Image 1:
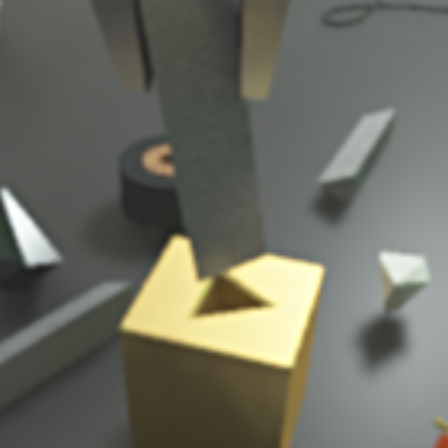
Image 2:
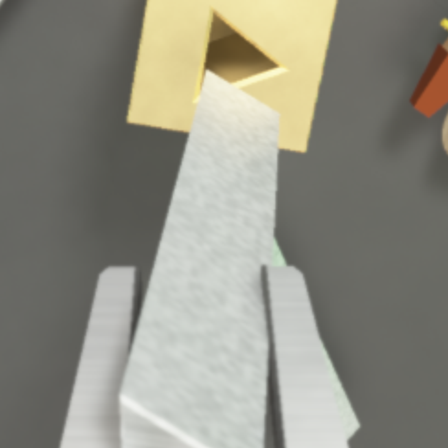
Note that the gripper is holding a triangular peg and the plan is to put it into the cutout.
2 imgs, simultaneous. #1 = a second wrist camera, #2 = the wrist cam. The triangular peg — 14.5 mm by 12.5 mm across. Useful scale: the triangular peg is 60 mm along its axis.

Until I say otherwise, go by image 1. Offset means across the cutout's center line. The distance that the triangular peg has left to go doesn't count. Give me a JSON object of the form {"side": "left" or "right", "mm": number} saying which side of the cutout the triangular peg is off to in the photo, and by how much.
{"side": "left", "mm": 1.0}
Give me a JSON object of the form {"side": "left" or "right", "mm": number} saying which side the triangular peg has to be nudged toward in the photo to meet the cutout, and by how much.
{"side": "right", "mm": 1.0}
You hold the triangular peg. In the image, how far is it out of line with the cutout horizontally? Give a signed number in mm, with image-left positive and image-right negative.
+1.0 mm
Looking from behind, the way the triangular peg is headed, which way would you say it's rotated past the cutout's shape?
Counterclockwise.
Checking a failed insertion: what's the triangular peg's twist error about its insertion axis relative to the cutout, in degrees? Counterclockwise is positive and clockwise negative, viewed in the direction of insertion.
10°
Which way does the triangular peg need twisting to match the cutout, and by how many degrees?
Clockwise, 10°
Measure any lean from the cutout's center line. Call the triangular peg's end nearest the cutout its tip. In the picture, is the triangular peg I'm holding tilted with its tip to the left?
No
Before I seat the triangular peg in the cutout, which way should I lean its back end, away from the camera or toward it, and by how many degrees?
Away from the camera, by 5 degrees.
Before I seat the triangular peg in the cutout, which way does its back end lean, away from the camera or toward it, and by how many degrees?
Toward the camera, by 5 degrees.
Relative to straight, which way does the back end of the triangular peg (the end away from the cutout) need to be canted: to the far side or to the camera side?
Far side
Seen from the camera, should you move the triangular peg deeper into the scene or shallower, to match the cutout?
Deeper
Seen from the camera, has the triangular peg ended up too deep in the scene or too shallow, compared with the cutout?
Too shallow
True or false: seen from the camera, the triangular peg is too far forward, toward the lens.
True
